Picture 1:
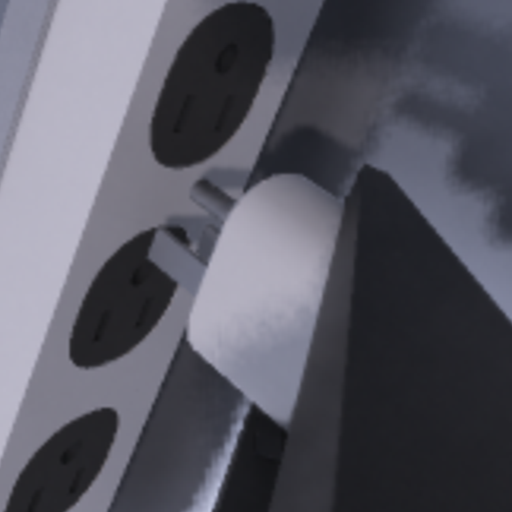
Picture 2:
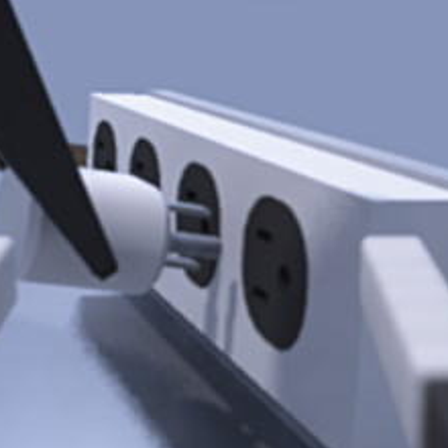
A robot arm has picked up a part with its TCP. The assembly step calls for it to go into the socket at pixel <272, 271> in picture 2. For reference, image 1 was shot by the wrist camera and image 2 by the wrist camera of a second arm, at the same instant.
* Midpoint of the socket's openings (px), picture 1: (215, 88)
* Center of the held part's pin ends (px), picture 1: (187, 216)
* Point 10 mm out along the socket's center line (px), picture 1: (256, 113)
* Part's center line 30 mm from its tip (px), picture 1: (297, 301)
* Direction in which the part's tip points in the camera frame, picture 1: [-0.70, -0.50, 0.51]
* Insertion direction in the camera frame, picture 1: [-0.78, -0.51, 0.36]
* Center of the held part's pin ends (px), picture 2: (208, 243)
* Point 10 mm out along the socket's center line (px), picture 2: (227, 273)
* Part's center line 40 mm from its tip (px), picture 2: (37, 219)
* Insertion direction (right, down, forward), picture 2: [0.92, 0.01, 0.38]
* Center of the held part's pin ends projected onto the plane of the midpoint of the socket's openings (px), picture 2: (229, 242)
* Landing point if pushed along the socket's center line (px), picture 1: (168, 202)
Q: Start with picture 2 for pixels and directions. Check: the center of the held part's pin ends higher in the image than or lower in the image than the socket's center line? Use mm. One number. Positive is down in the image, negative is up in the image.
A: -7
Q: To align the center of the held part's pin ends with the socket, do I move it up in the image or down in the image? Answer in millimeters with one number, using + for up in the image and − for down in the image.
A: -7
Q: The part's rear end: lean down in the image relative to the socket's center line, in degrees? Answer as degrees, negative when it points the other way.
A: -9
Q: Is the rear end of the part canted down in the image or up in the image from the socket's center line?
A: Up
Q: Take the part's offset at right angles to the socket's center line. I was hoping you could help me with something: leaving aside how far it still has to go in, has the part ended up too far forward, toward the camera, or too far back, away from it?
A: back
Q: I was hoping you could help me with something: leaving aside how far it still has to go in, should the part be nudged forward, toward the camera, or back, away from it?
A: forward
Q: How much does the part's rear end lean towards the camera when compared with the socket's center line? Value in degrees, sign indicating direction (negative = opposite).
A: 4
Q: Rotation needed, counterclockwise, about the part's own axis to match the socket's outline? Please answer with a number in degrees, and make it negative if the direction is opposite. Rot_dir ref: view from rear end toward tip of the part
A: -1
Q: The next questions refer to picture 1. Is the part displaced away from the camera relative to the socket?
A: Yes
